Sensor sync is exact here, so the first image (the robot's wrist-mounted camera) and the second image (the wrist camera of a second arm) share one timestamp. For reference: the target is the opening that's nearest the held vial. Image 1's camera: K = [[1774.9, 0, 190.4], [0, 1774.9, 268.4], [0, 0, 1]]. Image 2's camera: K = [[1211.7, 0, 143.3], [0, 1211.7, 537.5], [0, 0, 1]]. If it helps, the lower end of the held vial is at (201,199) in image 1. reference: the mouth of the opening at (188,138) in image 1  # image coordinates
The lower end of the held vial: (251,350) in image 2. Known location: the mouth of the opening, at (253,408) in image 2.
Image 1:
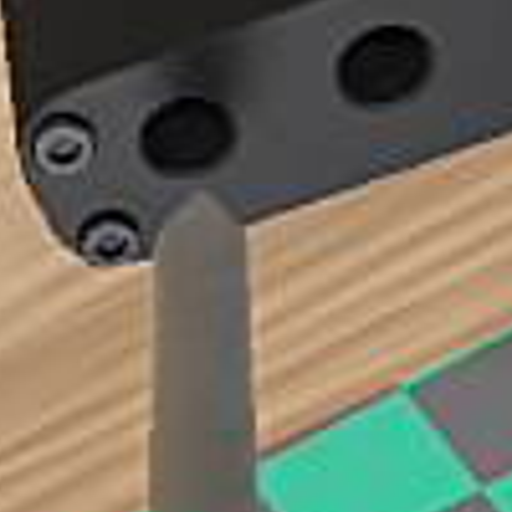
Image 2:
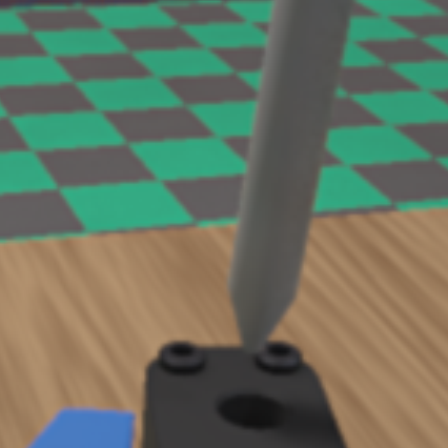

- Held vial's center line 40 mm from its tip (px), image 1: (203,481)
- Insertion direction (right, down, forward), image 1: [-0.14, -0.64, 0.75]
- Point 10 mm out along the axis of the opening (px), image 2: (261,342)
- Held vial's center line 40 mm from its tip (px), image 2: (309,22)
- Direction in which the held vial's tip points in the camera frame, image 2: [-0.12, 0.86, 0.50]
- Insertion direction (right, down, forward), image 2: [-0.05, 0.79, 0.61]
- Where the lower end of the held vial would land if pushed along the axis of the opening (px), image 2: (244,406)
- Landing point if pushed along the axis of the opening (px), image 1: (188,148)
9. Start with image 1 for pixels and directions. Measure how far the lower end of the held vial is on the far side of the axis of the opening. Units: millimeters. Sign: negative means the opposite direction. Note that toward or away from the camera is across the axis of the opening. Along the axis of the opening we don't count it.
1
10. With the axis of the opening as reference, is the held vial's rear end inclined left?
Yes
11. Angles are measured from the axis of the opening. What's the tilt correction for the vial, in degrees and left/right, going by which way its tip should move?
8° left
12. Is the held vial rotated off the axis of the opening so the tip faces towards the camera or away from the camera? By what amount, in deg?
Away, 4 degrees
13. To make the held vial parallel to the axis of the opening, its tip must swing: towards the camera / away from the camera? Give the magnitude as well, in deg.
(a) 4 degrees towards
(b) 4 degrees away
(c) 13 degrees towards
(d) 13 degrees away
a
